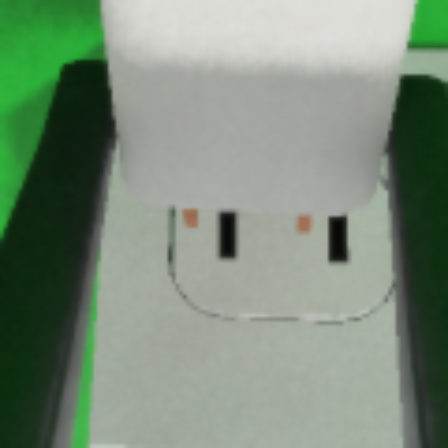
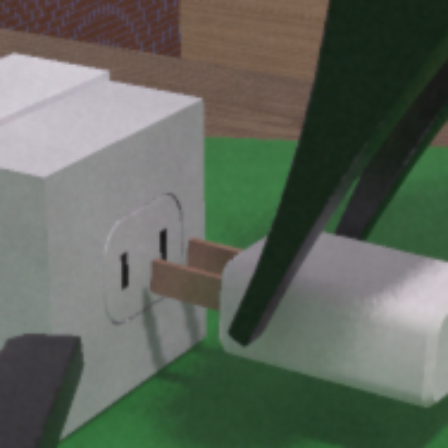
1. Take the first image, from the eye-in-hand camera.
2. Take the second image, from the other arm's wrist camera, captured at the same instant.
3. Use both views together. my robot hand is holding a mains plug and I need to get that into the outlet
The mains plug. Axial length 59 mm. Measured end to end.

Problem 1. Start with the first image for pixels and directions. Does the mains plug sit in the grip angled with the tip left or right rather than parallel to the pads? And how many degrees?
0 degrees
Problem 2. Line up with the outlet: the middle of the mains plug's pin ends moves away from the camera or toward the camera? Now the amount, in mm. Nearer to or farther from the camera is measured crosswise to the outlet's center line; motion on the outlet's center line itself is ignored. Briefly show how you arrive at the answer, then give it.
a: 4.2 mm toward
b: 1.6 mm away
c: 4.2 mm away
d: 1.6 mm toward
The first image: tip at (248, 205), outlet at (282, 232)
The second image: tip at (170, 264), outlet at (144, 258)
Let g be the gap along the axis, d the offset away from the first image's camera, and s the offset to the right in the first image
s ≈ -4.3 mm
In the first image it looks 2.5 mm out along the axis: 0.38 g + 0.93 d + 0.03 s = 2.5
In the second image it looks 4.9 mm out along the axis: 0.86 g + 0.19 d - 0.48 s = 4.9
Solving: g = 2.9 mm, d = 1.6 mm
So: d
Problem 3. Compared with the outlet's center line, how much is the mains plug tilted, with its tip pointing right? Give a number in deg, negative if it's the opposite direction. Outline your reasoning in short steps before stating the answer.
Tip at (248, 205)
30 mm back along its center line: (253, 75)
If it were straight, that would be at (257, 83)
The difference has a component of 5.2 px left
At about 10.34 px/mm, that's 5.2 / 10.34 = 0.5 mm
Its rear end leans asin(0.5 / 30) = 1° that way, so its tip points right
So: +1
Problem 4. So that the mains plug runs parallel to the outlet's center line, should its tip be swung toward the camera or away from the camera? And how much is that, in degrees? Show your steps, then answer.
If it were straight, the mains plug would be seen about 23° from end-on
It's seen about 25° from end-on
Its rear end leans 25 - 23 = 2° away from the camera, so its tip points toward the camera
So: Away, 2 degrees
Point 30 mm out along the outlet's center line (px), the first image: (298, 116)
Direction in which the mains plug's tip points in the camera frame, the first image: [0.03, 0.54, 0.84]
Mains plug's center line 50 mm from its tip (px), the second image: (416, 328)
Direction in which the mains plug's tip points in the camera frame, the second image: [-0.90, -0.22, 0.37]
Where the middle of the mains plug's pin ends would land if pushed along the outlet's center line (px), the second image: (156, 261)
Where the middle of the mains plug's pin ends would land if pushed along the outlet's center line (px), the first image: (247, 215)
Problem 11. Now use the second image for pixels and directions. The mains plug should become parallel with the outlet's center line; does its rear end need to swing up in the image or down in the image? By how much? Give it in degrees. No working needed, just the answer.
Up, 1 degree
